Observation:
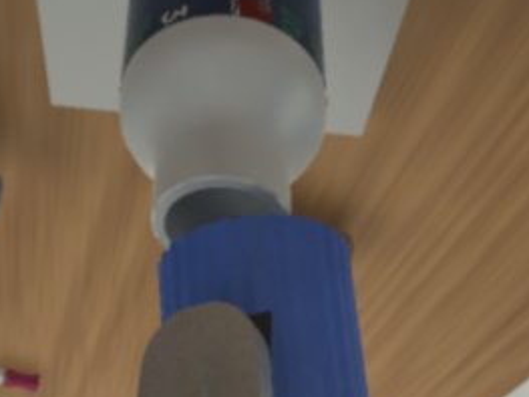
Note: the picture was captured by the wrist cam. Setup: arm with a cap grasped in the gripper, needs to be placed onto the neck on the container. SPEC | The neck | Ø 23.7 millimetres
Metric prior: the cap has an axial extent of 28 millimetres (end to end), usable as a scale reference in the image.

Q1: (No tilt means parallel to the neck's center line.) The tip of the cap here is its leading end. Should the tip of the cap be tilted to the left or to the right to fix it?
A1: The tip should be tilted to the right.
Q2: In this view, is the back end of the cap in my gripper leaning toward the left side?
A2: No
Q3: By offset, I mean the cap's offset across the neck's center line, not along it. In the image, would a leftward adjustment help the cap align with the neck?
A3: Yes
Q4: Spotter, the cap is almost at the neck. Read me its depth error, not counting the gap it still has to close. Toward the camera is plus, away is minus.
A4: +1.2 mm
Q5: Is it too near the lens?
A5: Yes
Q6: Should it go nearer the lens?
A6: No
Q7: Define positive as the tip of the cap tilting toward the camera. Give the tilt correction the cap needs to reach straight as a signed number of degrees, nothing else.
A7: -10
